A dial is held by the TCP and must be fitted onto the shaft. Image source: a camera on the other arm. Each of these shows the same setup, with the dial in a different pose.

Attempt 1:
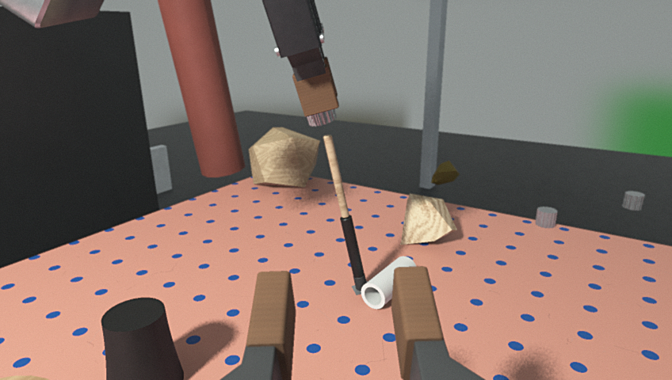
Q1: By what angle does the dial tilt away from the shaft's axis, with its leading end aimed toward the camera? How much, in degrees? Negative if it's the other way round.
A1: -3
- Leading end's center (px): [323, 120]
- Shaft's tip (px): [327, 135]
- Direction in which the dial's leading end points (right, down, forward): [0.27, 0.87, 0.41]

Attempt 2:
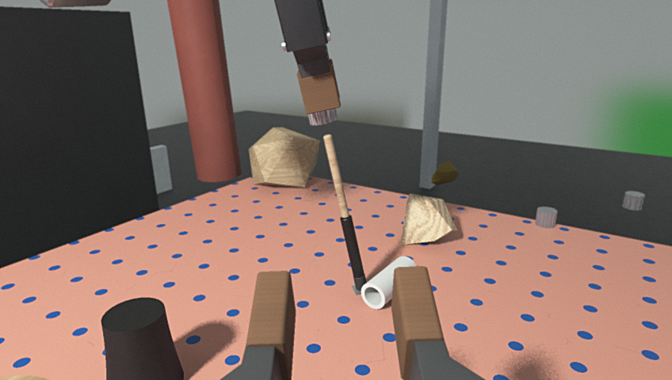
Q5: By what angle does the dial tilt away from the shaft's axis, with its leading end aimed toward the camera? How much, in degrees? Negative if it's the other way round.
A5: 0
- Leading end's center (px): [324, 120]
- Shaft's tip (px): [327, 135]
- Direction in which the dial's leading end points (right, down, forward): [0.21, 0.91, 0.37]

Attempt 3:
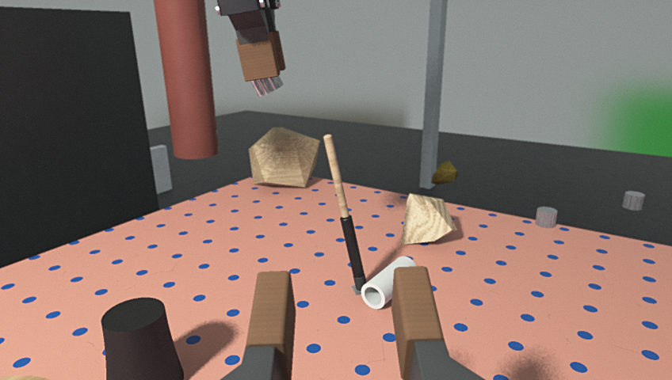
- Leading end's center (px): [271, 90]
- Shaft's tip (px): [327, 135]
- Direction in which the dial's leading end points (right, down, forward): [0.43, 0.83, 0.35]

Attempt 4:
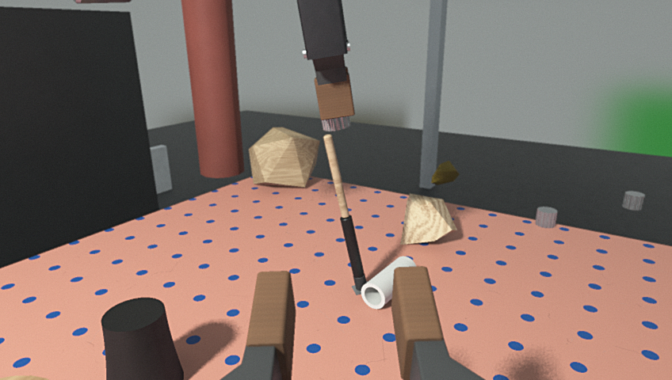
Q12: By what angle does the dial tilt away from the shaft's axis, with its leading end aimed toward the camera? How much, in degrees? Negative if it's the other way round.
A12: 1
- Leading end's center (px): [337, 127]
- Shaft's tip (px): [327, 135]
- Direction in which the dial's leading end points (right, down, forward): [0.18, 0.92, 0.36]

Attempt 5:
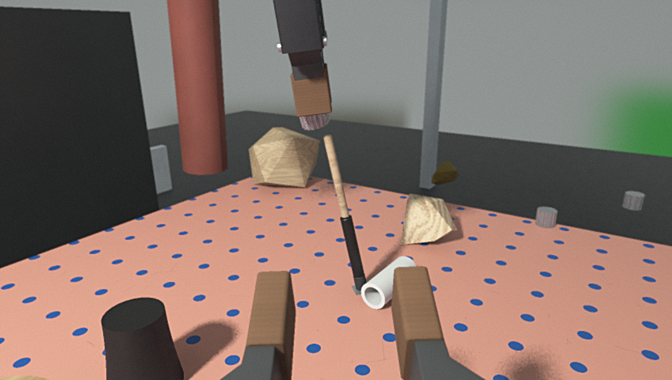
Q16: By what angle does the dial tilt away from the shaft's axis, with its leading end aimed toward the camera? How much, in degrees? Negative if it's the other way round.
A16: -9
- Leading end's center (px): [316, 123]
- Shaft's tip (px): [327, 135]
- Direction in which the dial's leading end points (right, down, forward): [0.23, 0.83, 0.51]
